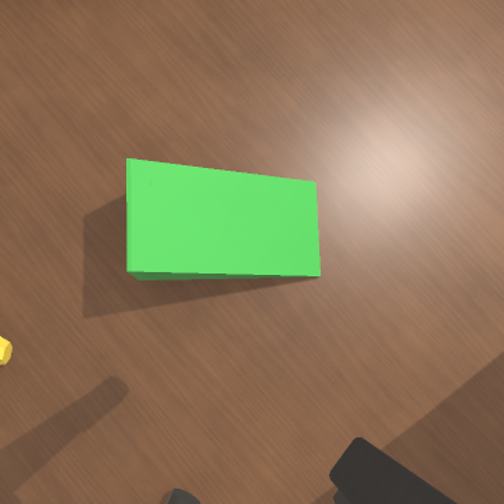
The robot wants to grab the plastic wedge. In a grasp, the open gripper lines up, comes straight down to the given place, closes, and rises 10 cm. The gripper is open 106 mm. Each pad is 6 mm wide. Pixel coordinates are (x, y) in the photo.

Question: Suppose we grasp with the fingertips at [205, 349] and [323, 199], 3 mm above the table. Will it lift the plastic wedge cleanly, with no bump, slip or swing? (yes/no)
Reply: no
